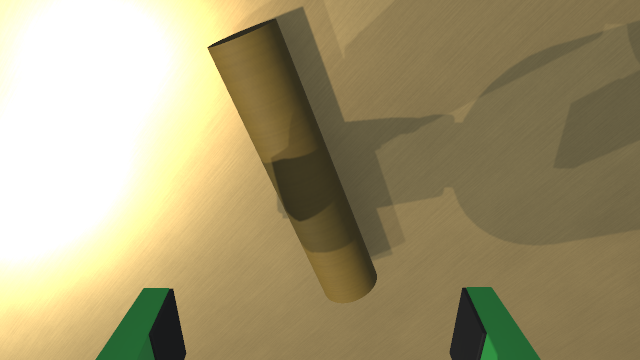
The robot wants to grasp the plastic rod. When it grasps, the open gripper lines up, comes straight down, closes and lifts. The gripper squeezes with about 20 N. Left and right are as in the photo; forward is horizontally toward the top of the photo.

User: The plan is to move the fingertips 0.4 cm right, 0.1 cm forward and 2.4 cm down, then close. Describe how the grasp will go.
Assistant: The fingers miss it, and close on air.
